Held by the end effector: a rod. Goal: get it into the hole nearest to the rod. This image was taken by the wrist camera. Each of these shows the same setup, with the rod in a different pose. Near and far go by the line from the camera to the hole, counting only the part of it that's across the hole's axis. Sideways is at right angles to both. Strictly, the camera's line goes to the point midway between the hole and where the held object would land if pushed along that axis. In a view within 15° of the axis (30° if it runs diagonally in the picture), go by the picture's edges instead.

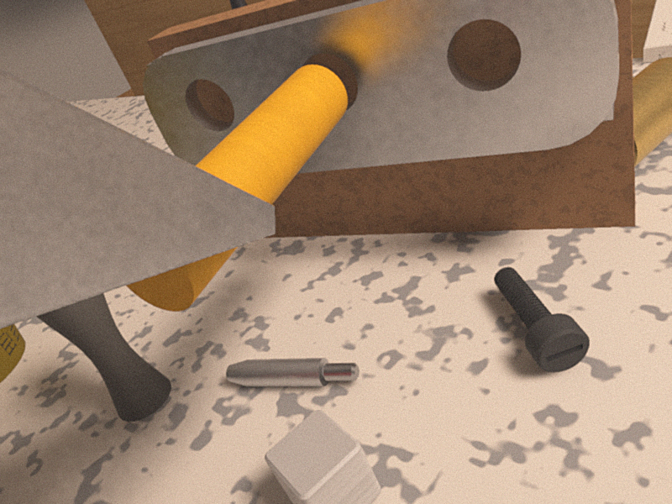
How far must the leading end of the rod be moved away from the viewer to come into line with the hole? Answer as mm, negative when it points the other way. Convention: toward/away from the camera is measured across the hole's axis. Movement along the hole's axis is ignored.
0.0
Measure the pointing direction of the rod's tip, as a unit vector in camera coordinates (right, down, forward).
[0.37, -0.62, 0.69]

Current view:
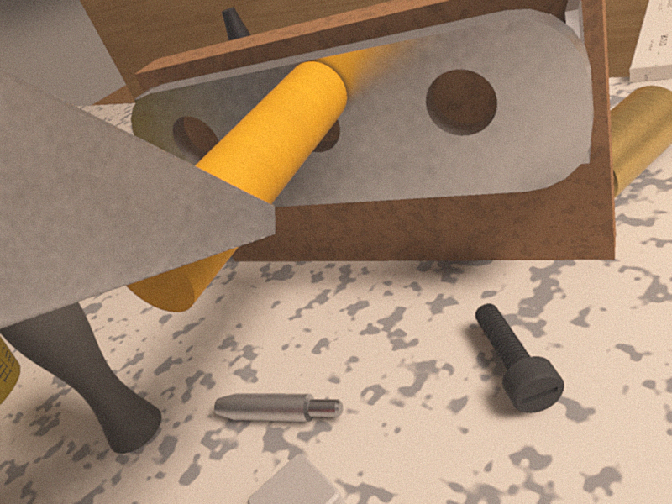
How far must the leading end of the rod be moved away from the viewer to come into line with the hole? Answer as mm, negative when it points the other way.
11.4
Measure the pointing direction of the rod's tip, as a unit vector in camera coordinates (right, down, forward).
[0.37, -0.63, 0.68]

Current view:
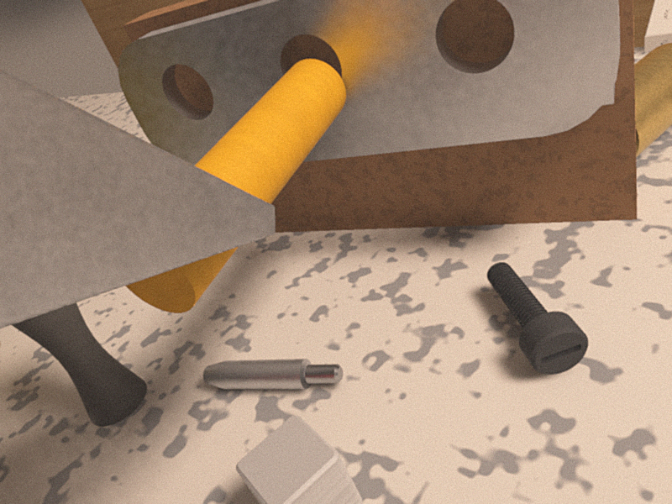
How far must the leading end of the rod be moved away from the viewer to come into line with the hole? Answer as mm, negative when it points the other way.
-3.7
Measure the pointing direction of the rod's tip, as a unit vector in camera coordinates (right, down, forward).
[0.36, -0.64, 0.67]

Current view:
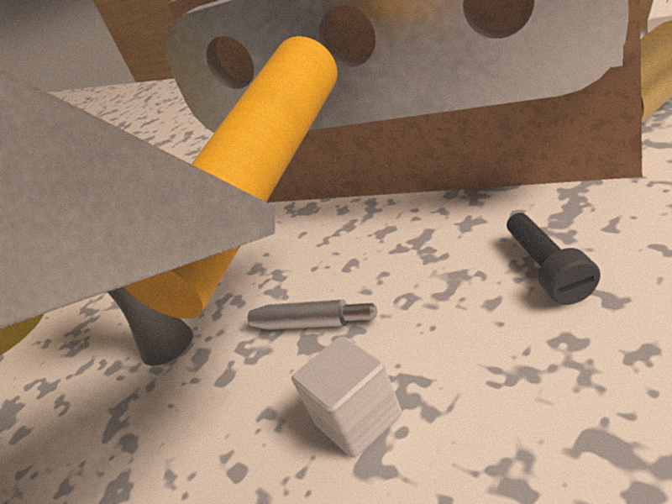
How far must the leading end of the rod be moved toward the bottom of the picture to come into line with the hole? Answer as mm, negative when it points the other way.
0.3
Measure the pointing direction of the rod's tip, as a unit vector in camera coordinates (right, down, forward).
[0.32, -0.73, 0.60]

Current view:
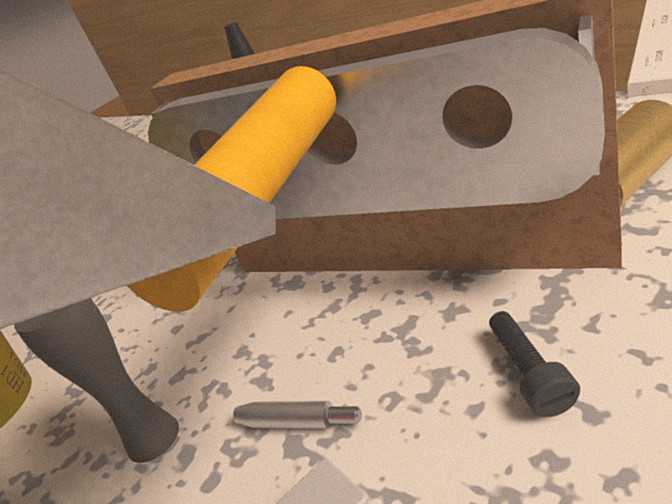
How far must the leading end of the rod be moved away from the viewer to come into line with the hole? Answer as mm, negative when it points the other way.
9.6
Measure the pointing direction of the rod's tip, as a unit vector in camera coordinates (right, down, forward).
[0.31, -0.62, 0.72]

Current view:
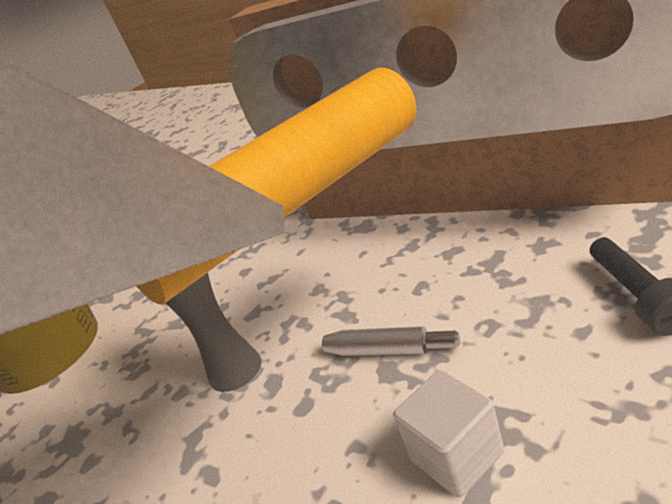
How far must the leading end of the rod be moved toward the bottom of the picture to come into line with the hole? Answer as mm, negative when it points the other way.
-1.1
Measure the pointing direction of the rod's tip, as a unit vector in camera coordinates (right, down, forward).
[0.66, -0.54, 0.52]
